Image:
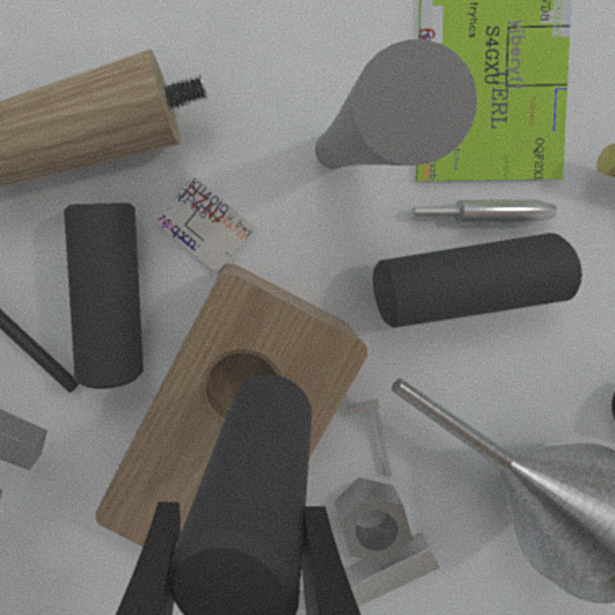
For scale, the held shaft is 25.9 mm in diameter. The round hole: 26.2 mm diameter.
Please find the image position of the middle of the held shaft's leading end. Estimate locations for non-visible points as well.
[271, 408]

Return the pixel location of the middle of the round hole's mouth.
[242, 390]

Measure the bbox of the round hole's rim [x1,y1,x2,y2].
[205, 354, 279, 425]

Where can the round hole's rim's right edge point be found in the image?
[279, 389]

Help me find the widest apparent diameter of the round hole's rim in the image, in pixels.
74 px

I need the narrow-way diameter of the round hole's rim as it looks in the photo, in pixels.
71 px

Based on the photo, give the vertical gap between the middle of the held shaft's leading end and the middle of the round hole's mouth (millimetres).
15.5 mm

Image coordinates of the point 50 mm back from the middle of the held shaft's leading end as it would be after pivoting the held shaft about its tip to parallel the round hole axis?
[283, 506]

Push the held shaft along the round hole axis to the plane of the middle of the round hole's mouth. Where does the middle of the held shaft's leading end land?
[269, 389]

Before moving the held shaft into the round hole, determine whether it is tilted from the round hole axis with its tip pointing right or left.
right

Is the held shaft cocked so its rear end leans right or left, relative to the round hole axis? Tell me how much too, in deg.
left, 10°

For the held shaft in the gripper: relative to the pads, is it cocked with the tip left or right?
right

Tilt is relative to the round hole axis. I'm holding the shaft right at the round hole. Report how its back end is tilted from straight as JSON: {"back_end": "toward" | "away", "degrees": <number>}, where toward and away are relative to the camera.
{"back_end": "away", "degrees": 6}

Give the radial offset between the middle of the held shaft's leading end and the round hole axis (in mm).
9.7 mm

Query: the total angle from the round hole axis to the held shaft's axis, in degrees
12°
